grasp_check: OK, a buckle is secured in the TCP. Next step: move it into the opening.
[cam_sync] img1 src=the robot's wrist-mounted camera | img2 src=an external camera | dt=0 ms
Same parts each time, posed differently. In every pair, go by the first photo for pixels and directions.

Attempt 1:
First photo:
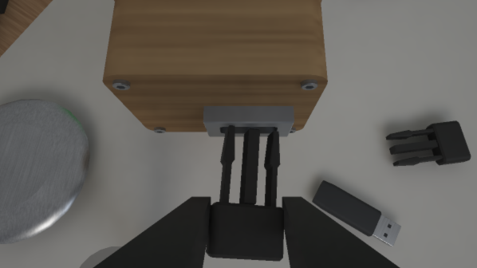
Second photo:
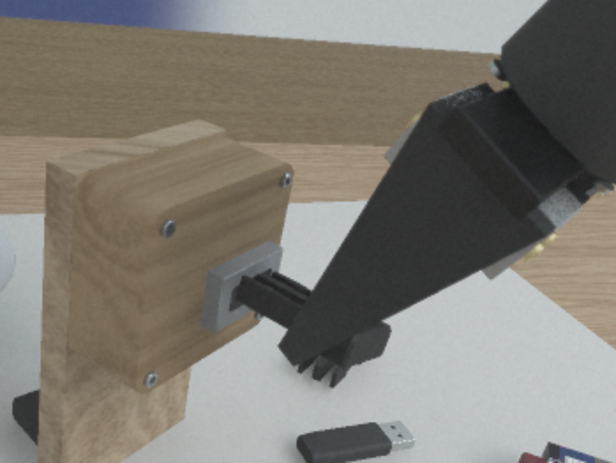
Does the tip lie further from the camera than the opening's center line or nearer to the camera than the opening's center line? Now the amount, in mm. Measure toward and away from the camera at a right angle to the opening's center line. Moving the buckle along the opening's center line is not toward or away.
1.7 mm nearer

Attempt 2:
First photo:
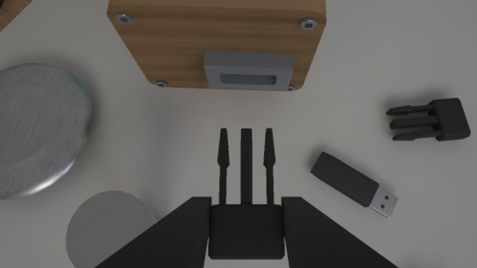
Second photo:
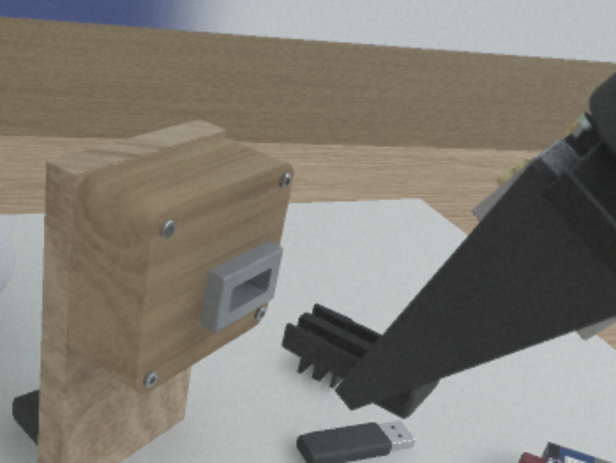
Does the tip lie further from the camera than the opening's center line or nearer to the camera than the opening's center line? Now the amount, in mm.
3.1 mm further

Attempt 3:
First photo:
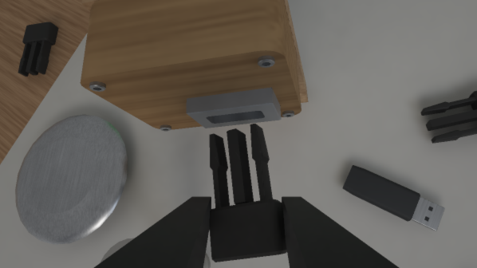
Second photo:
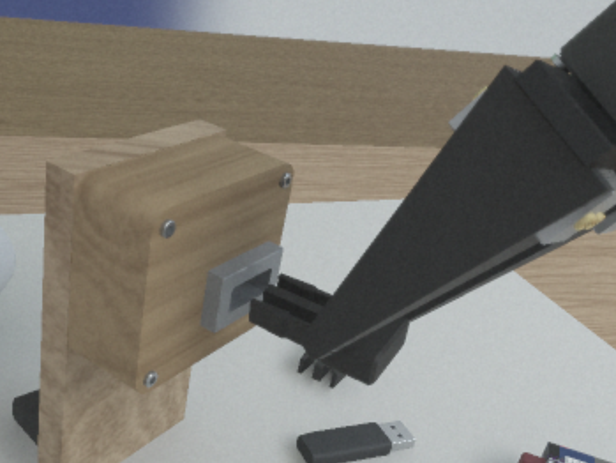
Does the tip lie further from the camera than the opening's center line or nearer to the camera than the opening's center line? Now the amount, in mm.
0.1 mm nearer

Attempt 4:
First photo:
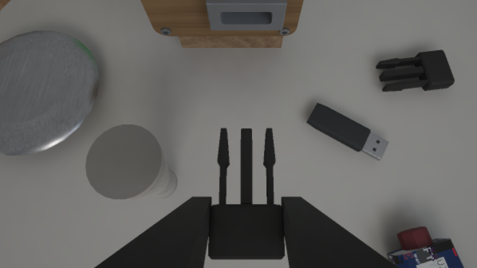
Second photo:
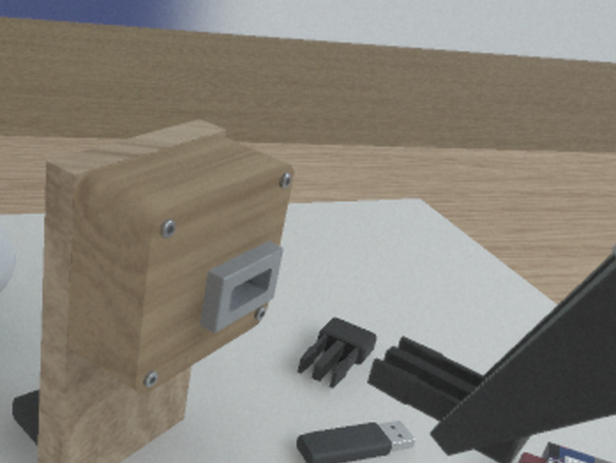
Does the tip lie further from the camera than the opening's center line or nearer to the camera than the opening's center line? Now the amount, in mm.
0.0 mm

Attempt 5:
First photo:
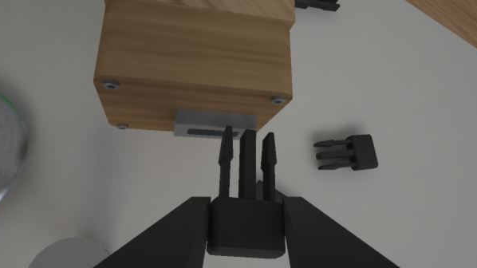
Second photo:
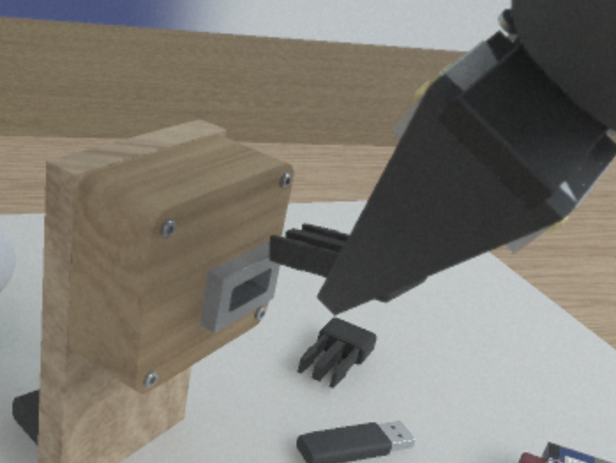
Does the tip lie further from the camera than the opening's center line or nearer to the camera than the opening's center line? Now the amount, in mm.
12.1 mm nearer
